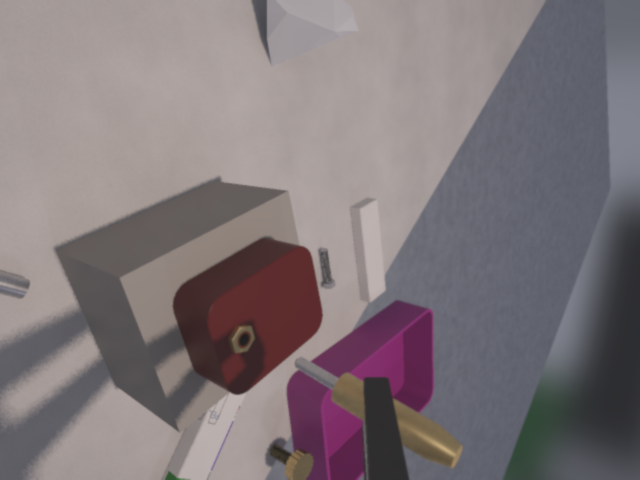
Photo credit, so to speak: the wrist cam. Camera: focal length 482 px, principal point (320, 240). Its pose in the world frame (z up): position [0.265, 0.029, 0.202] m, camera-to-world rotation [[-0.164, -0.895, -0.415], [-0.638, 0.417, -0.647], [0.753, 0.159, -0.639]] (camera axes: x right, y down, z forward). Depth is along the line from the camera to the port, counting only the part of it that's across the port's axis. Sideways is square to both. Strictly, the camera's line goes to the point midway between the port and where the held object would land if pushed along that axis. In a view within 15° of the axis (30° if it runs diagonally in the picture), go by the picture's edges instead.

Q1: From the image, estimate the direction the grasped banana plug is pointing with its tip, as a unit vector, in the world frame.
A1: [0.18, 0.01, -0.98]

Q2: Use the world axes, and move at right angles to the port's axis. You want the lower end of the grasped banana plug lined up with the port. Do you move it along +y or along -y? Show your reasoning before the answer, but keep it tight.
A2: Move toward the bottom of the picture ≈ 0.6 mm, along [-0.63, 0.78, 0.00]
Move to the far side ≈ -2.1 mm, along [-0.78, -0.63, 0.00]
y: 0.6 × 0.78 + -2.1 × -0.63 = 1.8 mm
So: +y

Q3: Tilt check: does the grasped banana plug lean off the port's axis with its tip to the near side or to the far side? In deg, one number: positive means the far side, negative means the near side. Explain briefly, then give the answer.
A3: If it were straight, the grasped banana plug would be seen about 52° from end-on
It's seen about 61° from end-on
Its back end leans 61 - 52 = 9° to the far side, so its tip points to the near side
So: -9

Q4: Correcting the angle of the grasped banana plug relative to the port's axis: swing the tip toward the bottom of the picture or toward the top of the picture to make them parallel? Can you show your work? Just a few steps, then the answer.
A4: Tip at (297, 361)
50 mm back along its center line: (434, 443)
If it were straight, that would be at (434, 422)
The difference has a component of 19.7 px toward the bottom of the picture
At about 3.87 px/mm, that's 19.7 / 3.87 = 5.1 mm
Its back end leans asin(5.1 / 50) = 6° that way, so its tip points toward the top of the picture
So: down

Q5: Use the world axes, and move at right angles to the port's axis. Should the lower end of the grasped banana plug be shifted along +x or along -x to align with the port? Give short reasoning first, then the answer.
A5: Move toward the bottom of the picture ≈ 0.6 mm, along [-0.63, 0.78, 0.00]
Move to the far side ≈ -2.1 mm, along [-0.78, -0.63, 0.00]
x: 0.6 × -0.63 + -2.1 × -0.78 = 1.3 mm
So: +x

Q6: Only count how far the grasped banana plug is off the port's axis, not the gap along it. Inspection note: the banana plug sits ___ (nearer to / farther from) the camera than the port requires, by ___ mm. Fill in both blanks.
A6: Farther from, 2.1 mm

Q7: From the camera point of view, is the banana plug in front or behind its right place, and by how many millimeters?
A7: Behind, 2.1 mm

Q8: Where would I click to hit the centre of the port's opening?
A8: (244, 339)

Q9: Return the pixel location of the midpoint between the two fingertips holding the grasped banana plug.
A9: (374, 400)

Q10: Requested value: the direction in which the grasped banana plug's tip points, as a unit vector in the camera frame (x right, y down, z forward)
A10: [-0.78, -0.31, 0.55]

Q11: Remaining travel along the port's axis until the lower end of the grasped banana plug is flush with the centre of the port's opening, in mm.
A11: 24.6 mm

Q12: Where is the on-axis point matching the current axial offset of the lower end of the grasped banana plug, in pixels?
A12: (293, 361)

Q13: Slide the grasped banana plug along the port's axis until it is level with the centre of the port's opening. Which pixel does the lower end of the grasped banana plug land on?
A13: (248, 339)
